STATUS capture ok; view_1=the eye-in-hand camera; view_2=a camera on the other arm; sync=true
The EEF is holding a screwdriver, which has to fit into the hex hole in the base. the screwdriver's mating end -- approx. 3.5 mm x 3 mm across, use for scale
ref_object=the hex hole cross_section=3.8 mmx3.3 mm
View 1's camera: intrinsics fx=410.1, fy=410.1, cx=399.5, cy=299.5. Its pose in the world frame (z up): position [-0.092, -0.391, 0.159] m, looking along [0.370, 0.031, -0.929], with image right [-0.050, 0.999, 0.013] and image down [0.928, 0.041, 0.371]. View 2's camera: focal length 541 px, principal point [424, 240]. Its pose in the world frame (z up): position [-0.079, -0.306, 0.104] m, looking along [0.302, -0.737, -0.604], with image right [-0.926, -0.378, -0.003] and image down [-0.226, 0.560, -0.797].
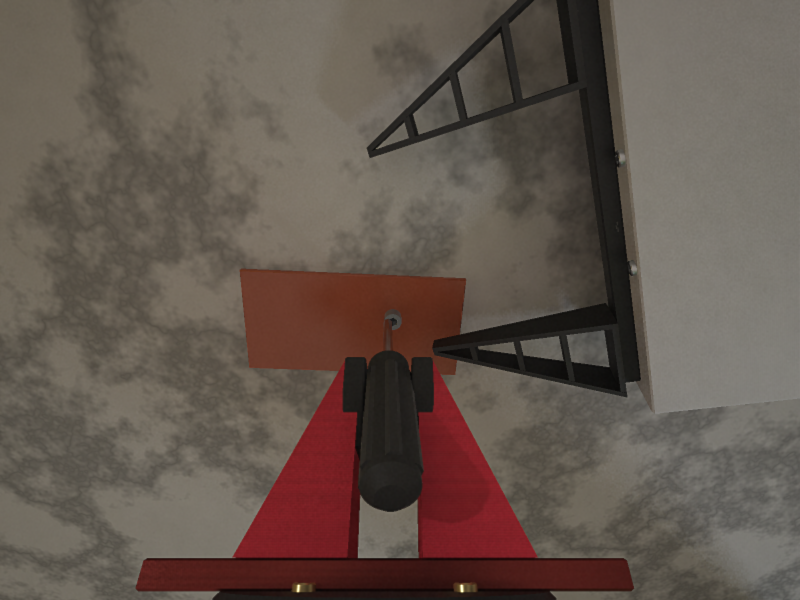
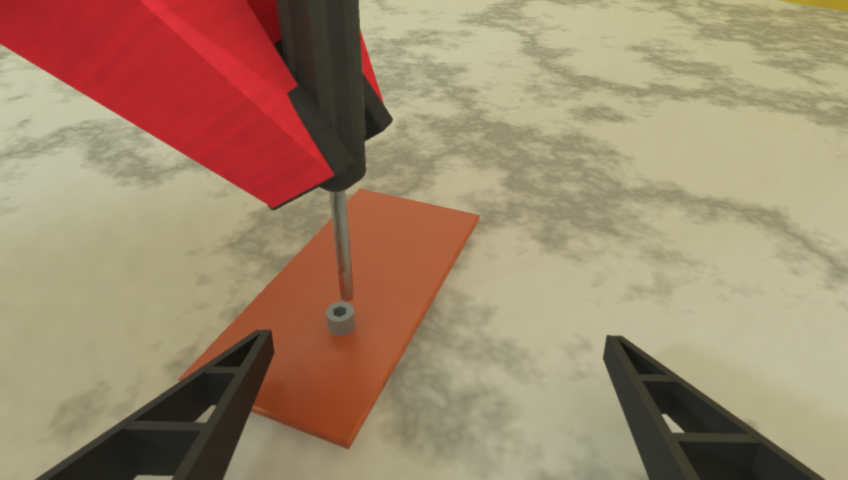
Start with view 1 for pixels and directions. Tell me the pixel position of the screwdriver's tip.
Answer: [387, 322]
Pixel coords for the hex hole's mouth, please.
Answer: [392, 322]
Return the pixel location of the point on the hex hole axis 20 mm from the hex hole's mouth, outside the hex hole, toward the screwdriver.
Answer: [392, 345]
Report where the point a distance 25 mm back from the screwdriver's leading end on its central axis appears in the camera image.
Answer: [388, 351]
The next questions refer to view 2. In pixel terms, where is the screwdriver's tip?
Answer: [347, 297]
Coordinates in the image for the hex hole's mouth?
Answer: [339, 311]
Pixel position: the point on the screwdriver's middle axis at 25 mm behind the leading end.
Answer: [339, 217]
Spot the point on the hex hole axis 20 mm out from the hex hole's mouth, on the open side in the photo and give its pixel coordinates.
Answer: [331, 248]
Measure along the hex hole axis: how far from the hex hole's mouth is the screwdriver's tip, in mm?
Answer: 3.4 mm
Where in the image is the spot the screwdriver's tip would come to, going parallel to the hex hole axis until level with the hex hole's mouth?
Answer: [348, 307]
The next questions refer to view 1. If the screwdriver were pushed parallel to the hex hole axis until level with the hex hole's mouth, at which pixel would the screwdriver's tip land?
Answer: [387, 318]
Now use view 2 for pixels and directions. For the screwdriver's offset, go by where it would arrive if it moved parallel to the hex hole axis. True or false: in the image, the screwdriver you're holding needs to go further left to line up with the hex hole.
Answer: True
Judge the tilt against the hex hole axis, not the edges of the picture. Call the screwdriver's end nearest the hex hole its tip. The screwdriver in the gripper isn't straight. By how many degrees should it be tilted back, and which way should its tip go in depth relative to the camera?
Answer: 2°, tip toward the camera
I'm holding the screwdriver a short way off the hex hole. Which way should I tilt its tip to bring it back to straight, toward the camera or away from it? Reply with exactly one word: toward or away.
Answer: toward
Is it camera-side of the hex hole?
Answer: No.
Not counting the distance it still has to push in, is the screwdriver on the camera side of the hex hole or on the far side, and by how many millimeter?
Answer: On the far side, 1.0 mm.
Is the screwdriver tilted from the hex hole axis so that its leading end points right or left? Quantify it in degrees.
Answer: 1° left
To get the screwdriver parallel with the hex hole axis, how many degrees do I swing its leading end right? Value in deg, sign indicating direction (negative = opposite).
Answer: 1
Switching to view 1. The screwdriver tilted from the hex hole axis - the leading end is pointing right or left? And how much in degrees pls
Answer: 1° left
